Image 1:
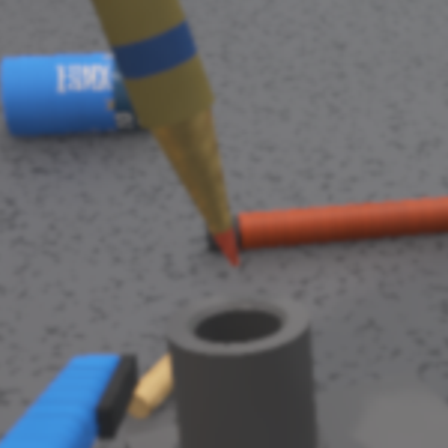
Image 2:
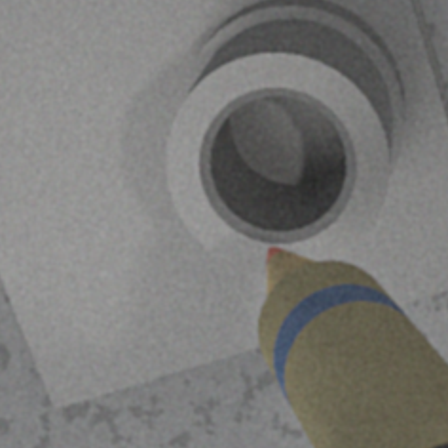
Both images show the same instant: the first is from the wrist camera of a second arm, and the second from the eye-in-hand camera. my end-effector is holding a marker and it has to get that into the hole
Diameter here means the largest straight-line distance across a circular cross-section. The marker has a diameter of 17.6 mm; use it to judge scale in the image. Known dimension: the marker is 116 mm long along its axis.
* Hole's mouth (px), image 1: [237, 321]
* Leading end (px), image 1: [235, 265]
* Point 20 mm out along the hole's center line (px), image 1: [230, 241]
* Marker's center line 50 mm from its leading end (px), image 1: [160, 65]
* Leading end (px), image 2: [273, 252]
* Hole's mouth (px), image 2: [277, 167]
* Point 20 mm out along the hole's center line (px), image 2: [267, 199]
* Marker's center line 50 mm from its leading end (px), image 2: [343, 353]
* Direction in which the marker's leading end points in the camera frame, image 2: [-0.23, -0.36, 0.91]
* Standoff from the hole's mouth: 10 mm
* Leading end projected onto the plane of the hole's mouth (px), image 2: [277, 234]
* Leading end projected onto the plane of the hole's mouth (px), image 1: [239, 303]
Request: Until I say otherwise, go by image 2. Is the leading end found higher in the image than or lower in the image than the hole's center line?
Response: Lower
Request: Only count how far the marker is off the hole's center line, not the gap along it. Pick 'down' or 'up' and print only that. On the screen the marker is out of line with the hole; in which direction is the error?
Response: down
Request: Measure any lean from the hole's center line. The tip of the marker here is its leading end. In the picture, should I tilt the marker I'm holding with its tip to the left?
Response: No
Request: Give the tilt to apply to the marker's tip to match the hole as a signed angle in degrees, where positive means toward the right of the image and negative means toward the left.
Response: +14.2°
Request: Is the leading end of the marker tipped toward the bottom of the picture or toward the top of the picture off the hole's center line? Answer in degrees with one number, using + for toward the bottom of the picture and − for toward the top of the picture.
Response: 1.0
